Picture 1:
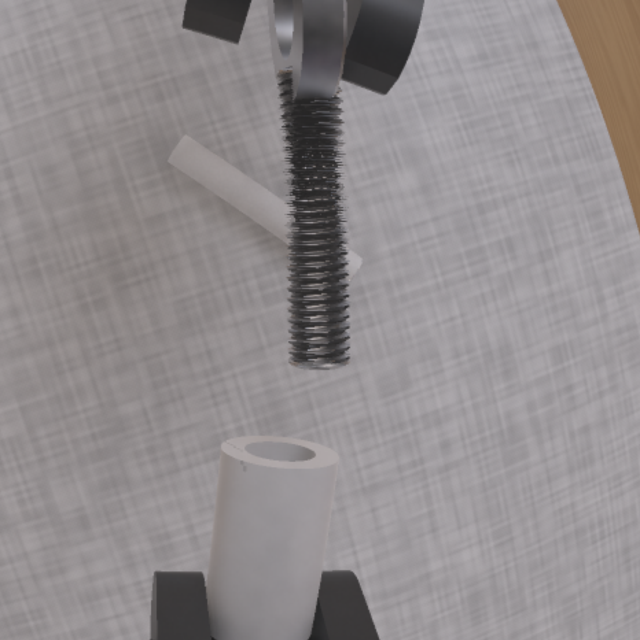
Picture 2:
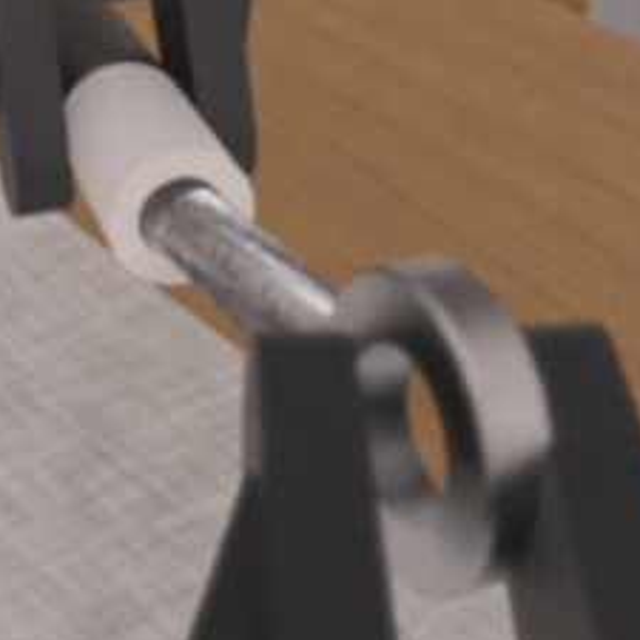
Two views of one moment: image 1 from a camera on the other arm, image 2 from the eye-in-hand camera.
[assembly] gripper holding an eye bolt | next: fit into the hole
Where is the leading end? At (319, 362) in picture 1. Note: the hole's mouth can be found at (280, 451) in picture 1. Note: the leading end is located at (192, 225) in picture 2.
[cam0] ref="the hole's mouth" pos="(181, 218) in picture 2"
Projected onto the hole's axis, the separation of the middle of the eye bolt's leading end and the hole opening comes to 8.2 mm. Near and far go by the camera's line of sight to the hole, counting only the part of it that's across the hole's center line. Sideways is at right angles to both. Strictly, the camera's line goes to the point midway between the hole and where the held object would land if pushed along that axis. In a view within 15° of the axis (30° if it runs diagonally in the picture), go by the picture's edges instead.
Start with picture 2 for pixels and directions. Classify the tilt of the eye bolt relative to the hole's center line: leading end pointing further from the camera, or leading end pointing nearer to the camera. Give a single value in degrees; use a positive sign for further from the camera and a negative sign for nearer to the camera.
1
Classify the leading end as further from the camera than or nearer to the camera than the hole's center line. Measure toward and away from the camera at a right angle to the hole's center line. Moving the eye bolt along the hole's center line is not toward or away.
nearer
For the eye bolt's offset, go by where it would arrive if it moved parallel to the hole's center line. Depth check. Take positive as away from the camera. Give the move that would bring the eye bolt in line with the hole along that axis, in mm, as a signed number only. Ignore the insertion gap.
+4
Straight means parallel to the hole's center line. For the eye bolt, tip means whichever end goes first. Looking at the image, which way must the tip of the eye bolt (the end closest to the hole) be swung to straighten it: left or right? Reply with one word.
right
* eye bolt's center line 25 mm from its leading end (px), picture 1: (305, 33)
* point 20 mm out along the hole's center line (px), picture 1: (300, 209)
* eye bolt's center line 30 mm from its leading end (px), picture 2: (456, 454)
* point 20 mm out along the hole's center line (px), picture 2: (280, 373)
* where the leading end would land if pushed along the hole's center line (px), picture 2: (157, 170)
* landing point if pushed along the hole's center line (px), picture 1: (307, 464)
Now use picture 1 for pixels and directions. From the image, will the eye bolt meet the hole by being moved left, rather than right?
Yes
